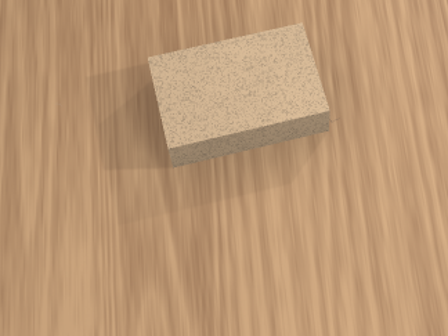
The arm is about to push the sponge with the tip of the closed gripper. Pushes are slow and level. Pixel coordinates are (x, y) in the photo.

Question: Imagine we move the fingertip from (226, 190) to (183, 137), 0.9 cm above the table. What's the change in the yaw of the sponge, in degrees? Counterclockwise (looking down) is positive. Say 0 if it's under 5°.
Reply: -22
